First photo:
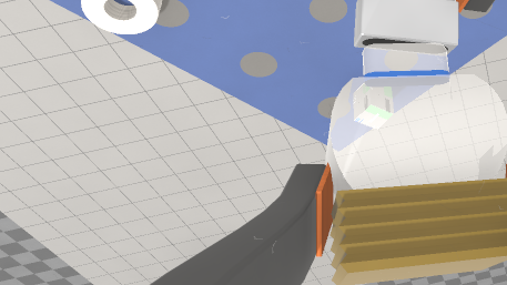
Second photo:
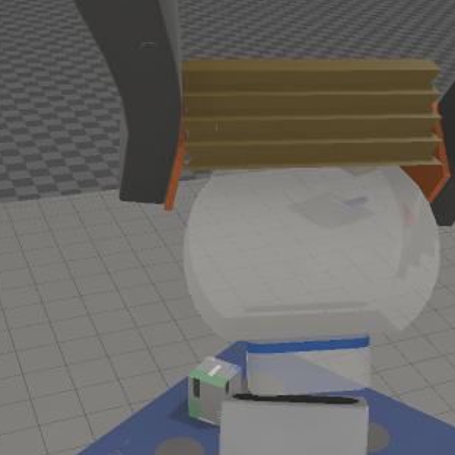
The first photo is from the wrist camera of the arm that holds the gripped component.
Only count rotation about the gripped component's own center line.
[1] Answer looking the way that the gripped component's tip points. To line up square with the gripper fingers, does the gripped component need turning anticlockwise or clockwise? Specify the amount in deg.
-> anticlockwise, 9°
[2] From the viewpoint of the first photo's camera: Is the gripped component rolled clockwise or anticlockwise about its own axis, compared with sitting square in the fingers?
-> clockwise
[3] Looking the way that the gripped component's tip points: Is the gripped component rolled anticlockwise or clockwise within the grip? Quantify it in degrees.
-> clockwise, 9°
